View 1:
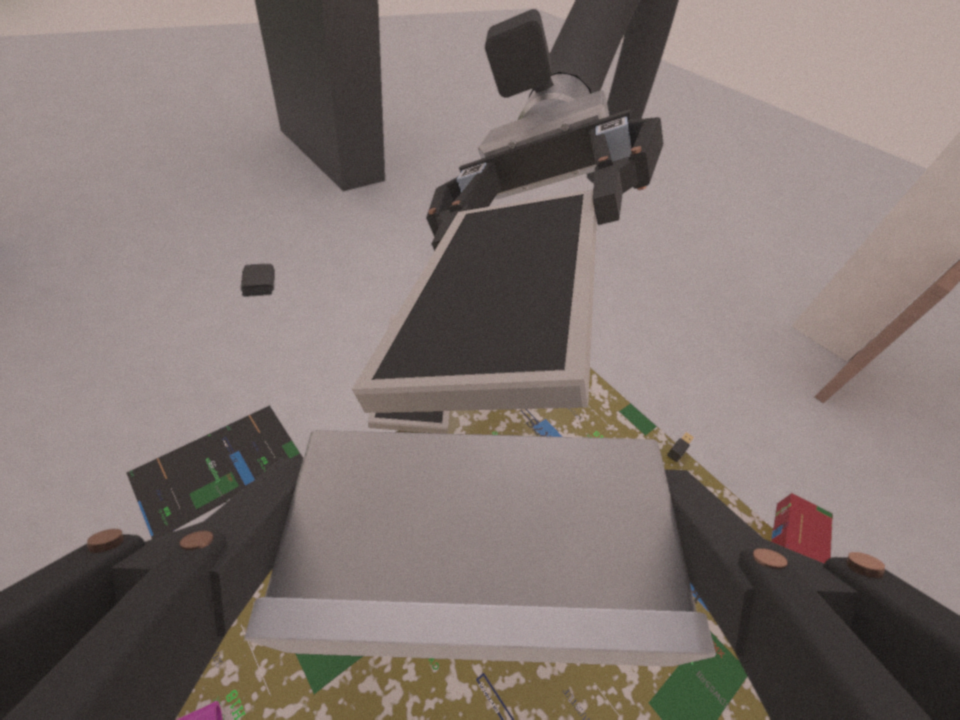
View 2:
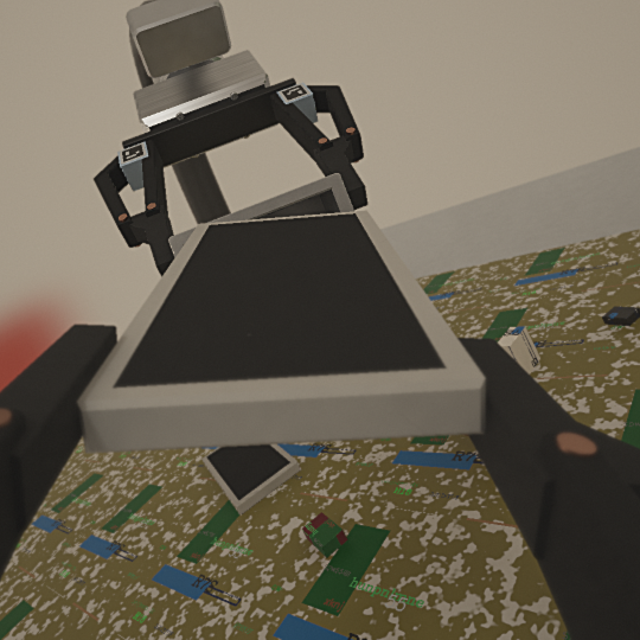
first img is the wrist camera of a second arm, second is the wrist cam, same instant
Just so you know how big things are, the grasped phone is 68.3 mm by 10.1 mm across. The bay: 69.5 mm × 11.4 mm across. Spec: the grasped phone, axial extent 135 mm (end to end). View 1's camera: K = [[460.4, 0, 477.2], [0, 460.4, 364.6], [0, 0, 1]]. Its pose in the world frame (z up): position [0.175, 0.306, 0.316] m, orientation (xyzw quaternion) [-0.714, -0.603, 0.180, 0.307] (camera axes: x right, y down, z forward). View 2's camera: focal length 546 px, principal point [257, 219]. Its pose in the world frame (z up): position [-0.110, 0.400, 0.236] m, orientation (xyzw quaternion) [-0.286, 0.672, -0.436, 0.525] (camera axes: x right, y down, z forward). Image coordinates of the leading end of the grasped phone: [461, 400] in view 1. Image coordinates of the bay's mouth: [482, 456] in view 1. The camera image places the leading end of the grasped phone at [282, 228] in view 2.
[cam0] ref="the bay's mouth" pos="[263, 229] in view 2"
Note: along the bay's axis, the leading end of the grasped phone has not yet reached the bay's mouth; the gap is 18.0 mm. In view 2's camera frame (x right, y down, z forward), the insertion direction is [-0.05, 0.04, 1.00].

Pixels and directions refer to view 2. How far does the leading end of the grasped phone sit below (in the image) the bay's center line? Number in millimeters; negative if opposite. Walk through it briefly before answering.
Tip at [282, 228], bay at [263, 229]
Gap along the axis ≈ 18.0 mm
Pushed straight in, it lands at [279, 229]
Its miss has a component of 0.3 px toward the bottom of the picture
Scale that way ≈ 2.27 px/mm
Offset = 0.3 / 2.27 = 0.1 mm
=> 0.1

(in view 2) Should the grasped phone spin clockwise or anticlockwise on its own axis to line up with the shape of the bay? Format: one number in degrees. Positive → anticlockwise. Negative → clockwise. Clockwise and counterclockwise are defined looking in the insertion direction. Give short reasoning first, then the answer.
Across its tip, its midline runs from [203, 234] to [364, 222]
Matched to the bay, that would run from [208, 255] to [359, 200]
So it's rolled about 16° clockwise
=> 16

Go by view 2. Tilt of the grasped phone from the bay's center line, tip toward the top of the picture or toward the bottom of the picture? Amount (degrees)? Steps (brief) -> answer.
Tip at [282, 228]
50 mm back along its center line: [281, 265]
If it were straight, that would be at [297, 225]
The difference has a component of 40.1 px toward the bottom of the picture
At about 3.15 px/mm, that's 40.1 / 3.15 = 12.7 mm
Its rear end leans asin(12.7 / 50) = 15° that way, so its tip points toward the top of the picture
=> 15° up

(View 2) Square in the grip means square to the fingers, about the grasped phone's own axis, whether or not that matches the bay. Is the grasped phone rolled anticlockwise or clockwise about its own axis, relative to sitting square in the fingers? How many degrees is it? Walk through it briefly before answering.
Across its tip, its midline runs from [203, 234] to [364, 222]
Square in the fingers, that would run from [202, 226] to [364, 230]
So it's rolled about 6° anticlockwise
=> 6° anticlockwise

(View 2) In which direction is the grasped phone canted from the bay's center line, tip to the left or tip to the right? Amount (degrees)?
5° right
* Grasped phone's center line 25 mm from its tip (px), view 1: [480, 346]
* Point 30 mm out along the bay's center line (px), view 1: [485, 361]
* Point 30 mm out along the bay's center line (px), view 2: [268, 227]
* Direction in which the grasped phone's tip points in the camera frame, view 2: [0.05, -0.22, 0.97]
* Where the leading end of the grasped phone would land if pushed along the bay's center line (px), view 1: [458, 459]

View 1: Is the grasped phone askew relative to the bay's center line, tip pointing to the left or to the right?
Left

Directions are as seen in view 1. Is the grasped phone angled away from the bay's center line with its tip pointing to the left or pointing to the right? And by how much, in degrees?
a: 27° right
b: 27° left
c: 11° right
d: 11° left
d
